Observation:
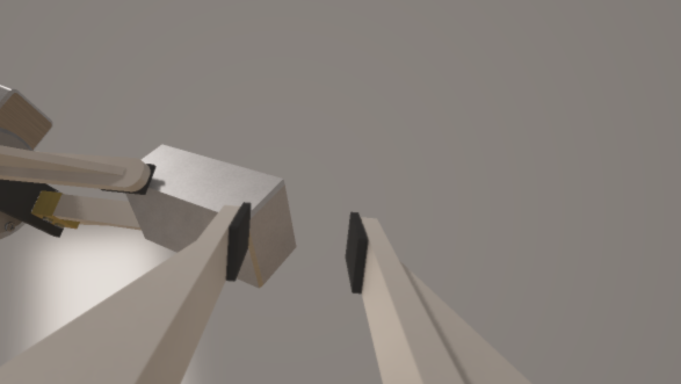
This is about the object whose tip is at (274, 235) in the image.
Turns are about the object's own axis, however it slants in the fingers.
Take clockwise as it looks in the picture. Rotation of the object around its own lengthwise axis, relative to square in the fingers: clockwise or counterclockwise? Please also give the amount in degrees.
Clockwise, 28 degrees
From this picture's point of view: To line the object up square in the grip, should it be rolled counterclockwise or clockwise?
Counterclockwise
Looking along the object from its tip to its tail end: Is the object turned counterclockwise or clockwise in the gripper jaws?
Clockwise
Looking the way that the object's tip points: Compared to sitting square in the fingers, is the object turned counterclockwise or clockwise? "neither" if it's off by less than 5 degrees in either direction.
Counterclockwise
